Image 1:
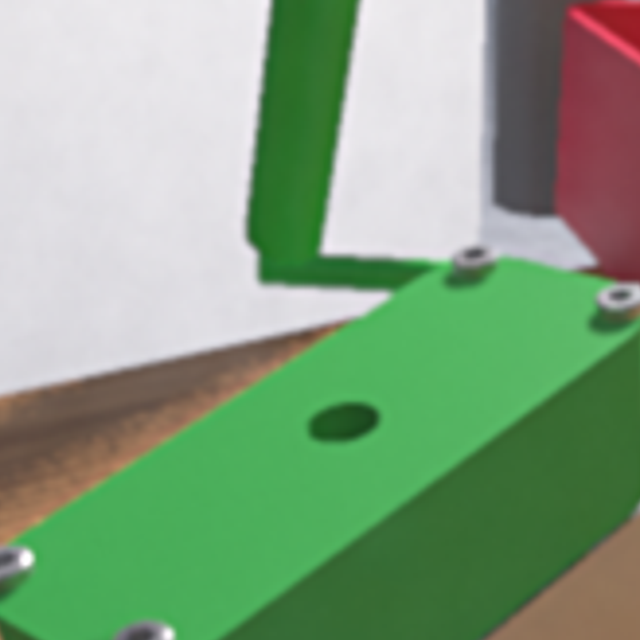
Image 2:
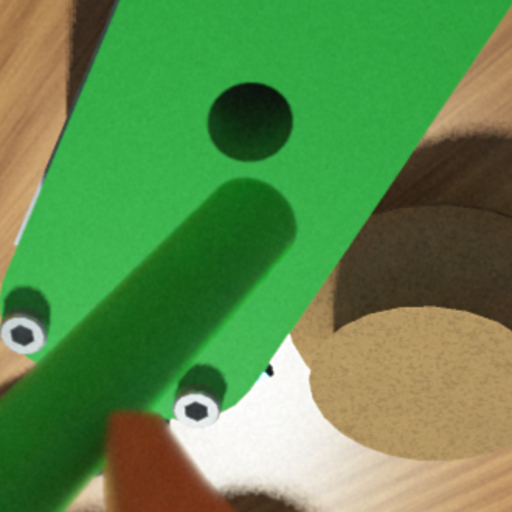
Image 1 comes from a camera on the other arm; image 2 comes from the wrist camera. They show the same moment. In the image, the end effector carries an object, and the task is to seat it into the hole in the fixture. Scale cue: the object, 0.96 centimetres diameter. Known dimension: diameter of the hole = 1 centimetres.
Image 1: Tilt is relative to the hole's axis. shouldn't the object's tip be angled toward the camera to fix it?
yes
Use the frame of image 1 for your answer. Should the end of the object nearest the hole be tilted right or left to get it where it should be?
right
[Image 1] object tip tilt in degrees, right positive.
-18
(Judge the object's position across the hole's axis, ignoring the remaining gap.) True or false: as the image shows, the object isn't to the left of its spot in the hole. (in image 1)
False
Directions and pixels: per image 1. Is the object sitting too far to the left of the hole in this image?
Yes
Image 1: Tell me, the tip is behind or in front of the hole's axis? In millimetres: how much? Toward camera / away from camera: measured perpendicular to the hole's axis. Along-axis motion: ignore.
In front, 0.4 mm
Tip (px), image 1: (282, 245)
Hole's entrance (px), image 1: (343, 422)
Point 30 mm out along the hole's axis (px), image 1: (297, 200)
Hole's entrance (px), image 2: (249, 123)
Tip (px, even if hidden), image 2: (255, 218)
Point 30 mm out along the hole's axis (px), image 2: (225, 256)
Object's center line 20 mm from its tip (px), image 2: (160, 318)
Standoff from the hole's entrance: 25.2 mm
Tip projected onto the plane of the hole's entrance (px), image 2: (271, 110)
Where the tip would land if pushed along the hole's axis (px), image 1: (321, 428)
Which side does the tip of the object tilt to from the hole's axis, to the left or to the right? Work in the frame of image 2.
Right
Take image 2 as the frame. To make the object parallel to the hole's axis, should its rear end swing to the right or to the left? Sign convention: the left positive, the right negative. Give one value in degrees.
-20
